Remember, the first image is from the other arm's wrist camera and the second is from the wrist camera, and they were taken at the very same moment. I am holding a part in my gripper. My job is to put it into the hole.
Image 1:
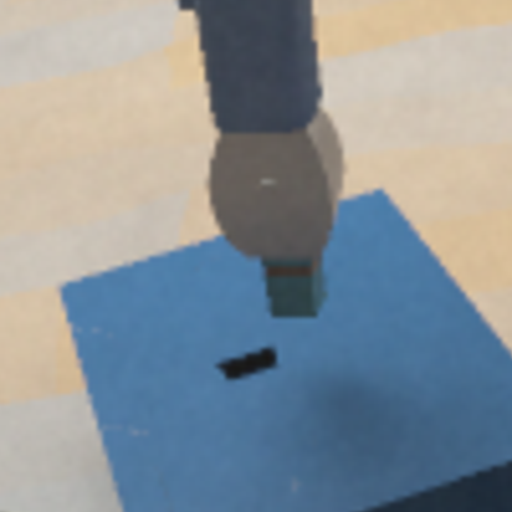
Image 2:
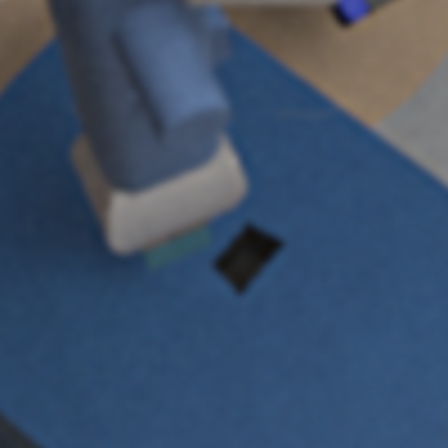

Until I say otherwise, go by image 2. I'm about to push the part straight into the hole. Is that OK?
No. Swing the part's upper end 5° to the right, pivoting on its leading end. Roll it 27° anticlockwise, as seen from its upper end. Move the part 6.2 mm to the right and 2.1 mm further from the camera. Then slide it straight in.
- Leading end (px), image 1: [296, 307]
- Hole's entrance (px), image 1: [249, 364]
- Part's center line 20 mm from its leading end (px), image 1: [270, 126]
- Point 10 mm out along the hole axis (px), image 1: [229, 280]
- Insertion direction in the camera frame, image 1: [0.11, 0.79, 0.61]
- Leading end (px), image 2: [173, 243]
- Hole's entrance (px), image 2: [246, 256]
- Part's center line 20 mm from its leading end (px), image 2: [152, 141]
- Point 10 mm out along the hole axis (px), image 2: [252, 214]
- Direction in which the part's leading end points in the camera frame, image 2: [0.08, 0.44, 0.90]
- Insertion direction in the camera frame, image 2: [0.00, 0.41, 0.91]
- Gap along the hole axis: 7.3 mm
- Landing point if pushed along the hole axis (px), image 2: [172, 272]
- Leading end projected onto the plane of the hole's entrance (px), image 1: [309, 368]
